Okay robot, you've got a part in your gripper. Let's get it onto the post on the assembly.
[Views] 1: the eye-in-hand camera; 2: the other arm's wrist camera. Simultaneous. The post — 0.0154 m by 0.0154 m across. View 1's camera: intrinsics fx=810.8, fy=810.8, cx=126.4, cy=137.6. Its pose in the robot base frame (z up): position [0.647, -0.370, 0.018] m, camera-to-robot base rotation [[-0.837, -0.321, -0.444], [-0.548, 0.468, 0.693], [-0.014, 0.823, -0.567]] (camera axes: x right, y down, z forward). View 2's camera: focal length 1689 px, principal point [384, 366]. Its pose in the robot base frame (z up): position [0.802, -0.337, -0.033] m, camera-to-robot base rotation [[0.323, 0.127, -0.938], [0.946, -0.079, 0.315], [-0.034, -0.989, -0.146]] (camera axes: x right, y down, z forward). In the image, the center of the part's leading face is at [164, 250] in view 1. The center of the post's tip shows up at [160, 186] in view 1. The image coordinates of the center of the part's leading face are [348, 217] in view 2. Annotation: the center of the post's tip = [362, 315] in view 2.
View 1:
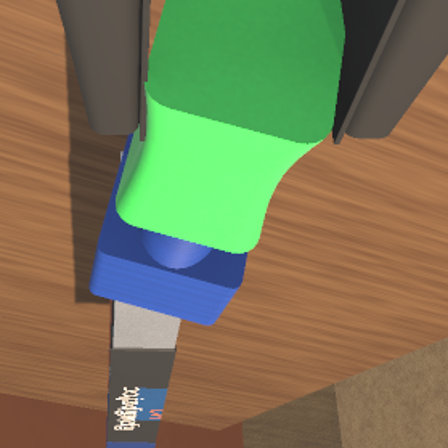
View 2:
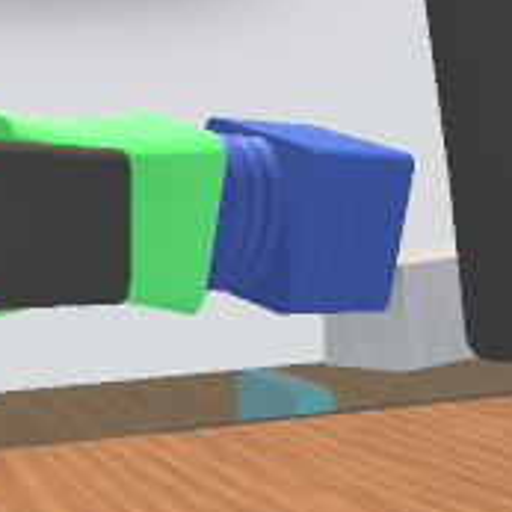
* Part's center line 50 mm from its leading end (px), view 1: [224, 102]
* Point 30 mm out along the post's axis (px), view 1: [172, 89]
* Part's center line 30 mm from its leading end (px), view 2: [184, 212]
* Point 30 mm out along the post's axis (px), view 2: [215, 341]
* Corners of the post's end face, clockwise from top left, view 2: [321, 261], [402, 264], [405, 371], [325, 364]
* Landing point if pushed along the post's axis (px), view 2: [356, 216]
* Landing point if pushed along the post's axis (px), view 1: [163, 255]
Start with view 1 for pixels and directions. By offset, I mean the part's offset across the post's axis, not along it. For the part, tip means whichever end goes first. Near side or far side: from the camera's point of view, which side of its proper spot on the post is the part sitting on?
Near side
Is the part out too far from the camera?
No
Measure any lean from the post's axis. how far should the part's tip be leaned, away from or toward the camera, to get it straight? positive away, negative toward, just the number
-4°
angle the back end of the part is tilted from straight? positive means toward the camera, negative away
+4°
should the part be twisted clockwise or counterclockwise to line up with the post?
counterclockwise
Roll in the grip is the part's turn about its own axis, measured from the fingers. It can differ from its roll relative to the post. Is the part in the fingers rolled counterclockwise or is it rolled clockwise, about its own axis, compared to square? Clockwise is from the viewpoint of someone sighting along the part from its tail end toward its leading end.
Clockwise
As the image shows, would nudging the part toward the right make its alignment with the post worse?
Yes
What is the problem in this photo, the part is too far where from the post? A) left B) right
B
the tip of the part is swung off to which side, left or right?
left
